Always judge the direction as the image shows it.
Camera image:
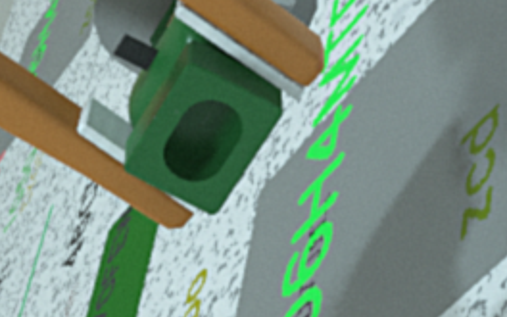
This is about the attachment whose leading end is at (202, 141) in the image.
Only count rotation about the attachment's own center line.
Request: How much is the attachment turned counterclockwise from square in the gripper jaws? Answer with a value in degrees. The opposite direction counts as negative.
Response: 8
